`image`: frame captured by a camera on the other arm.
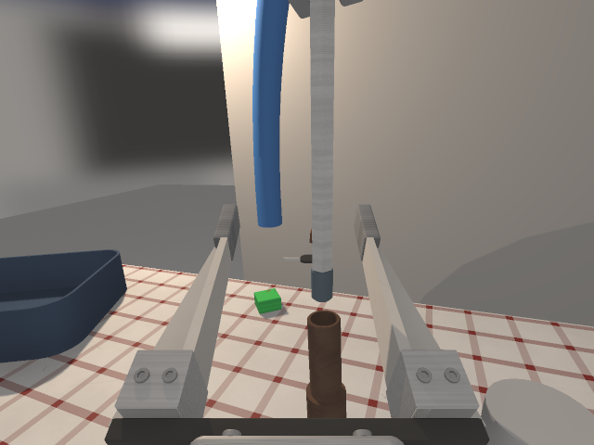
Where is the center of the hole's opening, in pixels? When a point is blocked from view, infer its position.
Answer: (323, 318)

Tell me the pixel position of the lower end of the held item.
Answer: (322, 297)

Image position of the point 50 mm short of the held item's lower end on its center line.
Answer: (322, 178)

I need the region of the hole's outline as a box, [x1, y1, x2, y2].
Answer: [310, 311, 337, 325]

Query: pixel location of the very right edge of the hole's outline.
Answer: (337, 318)

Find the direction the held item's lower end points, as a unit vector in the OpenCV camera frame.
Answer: [0.02, 0.95, 0.31]

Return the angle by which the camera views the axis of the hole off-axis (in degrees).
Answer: 58.2°

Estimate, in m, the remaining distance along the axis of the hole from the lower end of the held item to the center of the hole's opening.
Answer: 0.0120 m

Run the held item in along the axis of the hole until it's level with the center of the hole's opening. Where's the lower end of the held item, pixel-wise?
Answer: (322, 323)

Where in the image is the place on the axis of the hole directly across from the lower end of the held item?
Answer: (322, 293)

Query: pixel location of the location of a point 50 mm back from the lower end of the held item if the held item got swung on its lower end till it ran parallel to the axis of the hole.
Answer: (318, 177)

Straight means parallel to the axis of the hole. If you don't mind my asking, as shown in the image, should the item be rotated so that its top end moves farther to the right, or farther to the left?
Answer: Its top end should move 1.6° farther to the left.

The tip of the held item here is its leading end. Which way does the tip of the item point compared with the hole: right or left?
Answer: Left

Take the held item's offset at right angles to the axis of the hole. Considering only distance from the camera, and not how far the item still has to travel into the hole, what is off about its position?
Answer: It is too close to the camera

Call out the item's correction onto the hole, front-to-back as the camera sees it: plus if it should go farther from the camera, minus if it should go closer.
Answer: +3.7 mm

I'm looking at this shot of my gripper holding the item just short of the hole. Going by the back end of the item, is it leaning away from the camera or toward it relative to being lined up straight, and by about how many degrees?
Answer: Toward the camera, 2.9°

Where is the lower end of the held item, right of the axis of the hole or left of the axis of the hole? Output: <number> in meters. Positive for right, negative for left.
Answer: -0.0005
